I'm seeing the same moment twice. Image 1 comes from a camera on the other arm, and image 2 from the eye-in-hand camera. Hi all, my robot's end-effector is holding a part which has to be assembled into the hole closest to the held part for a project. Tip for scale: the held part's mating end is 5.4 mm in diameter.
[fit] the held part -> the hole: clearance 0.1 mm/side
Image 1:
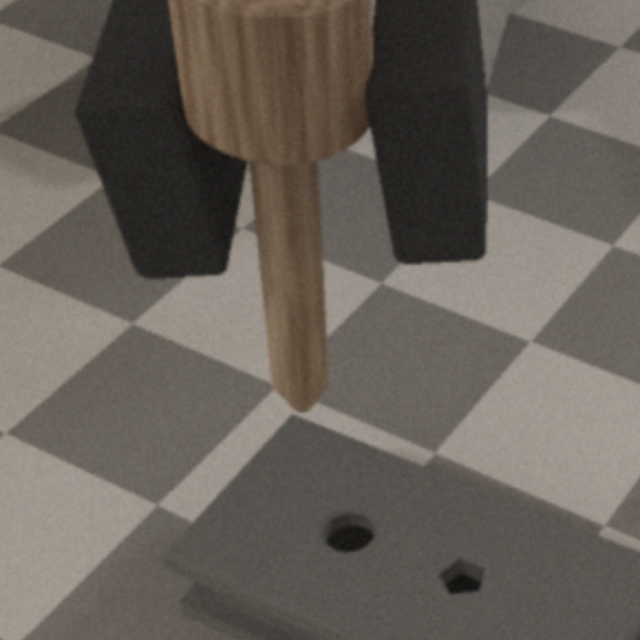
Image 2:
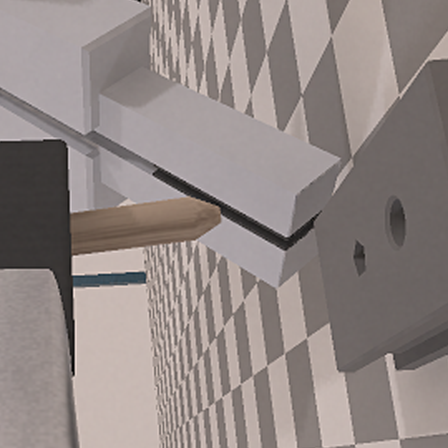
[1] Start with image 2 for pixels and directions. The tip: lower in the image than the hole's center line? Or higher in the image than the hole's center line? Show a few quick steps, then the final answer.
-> Tip at [220, 214], hole at [394, 223]
Gap along the axis ≈ 19.6 mm
Pushed straight in, it lands at [394, 202]
Its miss has a component of 20.8 px up in the image
Scale that way ≈ 8.58 px/mm
Offset = 20.8 / 8.58 = 2.4 mm
=> higher

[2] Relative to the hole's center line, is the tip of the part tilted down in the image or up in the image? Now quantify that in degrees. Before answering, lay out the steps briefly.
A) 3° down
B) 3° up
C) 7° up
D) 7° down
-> Tip at [220, 214]
10 mm back along its center line: [135, 225]
If it were straight, that would be at [135, 220]
The difference has a component of 5.1 px down in the image
At about 8.14 px/mm, that's 5.1 / 8.14 = 0.6 mm
Its tail end leans asin(0.6 / 10) = 3° that way, so its tip points up in the image
=> B

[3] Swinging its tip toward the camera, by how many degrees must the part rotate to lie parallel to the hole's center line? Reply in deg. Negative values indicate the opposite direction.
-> -4
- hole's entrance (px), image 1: [348, 529]
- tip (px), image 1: [302, 405]
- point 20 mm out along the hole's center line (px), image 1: [324, 392]
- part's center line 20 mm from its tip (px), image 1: [289, 229]
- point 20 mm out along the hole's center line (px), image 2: [217, 235]
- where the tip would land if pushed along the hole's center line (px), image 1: [328, 539]
